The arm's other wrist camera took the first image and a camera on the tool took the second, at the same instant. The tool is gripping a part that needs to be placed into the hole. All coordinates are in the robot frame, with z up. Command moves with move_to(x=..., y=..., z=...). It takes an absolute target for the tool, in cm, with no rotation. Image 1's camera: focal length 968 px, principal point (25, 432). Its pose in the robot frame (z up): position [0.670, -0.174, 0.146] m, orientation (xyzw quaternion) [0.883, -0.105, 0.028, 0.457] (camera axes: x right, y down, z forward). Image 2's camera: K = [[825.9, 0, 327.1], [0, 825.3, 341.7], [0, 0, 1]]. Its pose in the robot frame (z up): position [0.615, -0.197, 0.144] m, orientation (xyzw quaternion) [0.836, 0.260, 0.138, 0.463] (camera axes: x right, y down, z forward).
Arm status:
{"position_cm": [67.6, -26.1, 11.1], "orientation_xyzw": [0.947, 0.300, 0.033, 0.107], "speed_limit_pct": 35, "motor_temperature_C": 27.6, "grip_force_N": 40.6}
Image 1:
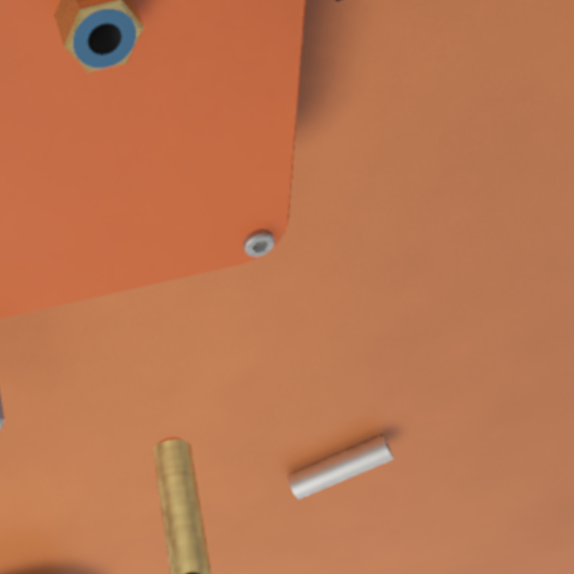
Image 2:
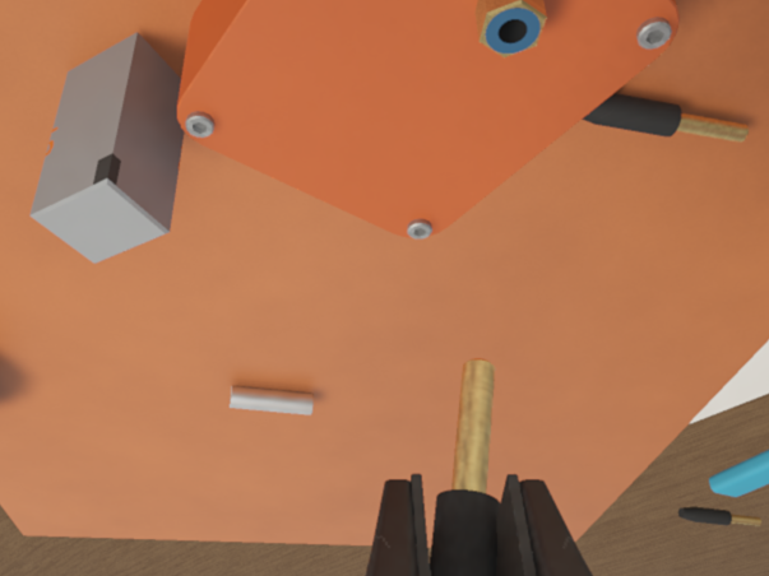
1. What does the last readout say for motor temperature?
27.6 C

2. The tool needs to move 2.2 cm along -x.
move_to(x=65.4, y=-26.1, z=11.1)

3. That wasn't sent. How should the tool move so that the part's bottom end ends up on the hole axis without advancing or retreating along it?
move_to(x=68.1, y=-25.2, z=11.1)
